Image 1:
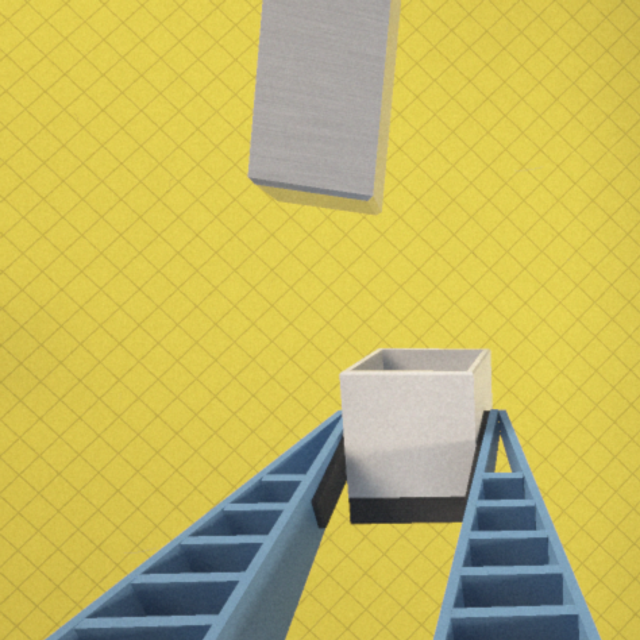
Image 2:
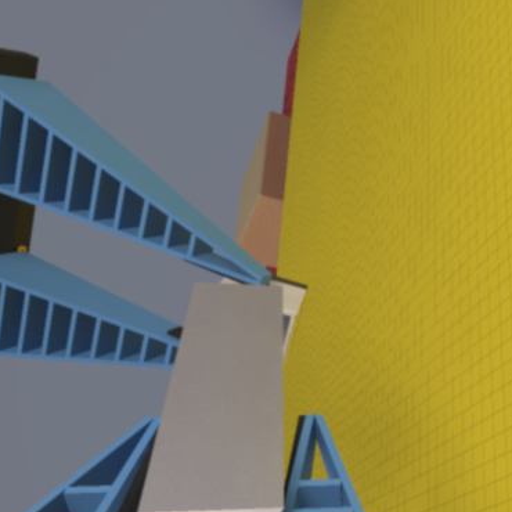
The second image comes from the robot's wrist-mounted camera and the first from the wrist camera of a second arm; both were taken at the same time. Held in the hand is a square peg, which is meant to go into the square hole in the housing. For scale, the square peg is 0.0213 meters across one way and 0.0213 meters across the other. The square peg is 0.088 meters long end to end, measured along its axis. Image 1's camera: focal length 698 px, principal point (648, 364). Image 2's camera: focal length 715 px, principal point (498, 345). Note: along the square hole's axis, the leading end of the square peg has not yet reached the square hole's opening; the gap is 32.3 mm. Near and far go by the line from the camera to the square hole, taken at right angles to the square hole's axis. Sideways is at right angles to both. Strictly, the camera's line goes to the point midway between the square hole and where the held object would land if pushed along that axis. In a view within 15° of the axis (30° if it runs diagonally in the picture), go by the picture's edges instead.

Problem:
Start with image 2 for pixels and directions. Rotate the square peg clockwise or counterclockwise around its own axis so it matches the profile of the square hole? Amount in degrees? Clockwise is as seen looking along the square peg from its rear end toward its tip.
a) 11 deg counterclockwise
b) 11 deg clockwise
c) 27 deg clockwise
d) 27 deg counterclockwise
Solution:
b
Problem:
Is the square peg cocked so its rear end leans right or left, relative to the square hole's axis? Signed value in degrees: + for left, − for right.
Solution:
-11
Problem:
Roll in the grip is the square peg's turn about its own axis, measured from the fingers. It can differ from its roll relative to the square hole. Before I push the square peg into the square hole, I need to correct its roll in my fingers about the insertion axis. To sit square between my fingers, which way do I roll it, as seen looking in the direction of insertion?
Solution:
Counterclockwise
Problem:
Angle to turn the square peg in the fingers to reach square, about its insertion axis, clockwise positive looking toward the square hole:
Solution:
-7°
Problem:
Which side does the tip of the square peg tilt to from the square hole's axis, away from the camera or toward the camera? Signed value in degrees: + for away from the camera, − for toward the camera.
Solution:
-3
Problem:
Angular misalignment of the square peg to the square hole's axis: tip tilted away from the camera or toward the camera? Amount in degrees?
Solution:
3 deg toward
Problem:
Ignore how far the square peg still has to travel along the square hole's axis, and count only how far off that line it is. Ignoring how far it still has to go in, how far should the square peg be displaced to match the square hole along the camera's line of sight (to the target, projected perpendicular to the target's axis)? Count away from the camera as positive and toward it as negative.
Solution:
+17.9 mm
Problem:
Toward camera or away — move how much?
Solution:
17.9 mm away from the camera.
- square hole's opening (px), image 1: (421, 359)
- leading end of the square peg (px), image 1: (320, 201)
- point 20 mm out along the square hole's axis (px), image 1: (417, 264)
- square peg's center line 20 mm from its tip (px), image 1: (329, 100)
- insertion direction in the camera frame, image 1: [-0.02, 0.98, 0.21]
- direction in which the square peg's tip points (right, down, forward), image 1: [-0.10, 0.99, 0.03]
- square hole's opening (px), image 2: (246, 339)
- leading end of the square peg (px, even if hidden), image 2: (239, 319)
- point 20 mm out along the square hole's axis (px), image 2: (233, 363)
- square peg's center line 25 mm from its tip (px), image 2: (234, 367)
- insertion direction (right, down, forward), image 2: [-0.14, -0.36, 0.92]
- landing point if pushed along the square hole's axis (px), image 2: (260, 285)
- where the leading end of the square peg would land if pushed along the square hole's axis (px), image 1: (332, 358)
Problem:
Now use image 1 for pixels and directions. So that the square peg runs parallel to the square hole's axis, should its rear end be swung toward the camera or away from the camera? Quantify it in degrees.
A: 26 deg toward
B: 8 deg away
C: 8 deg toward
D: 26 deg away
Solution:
C
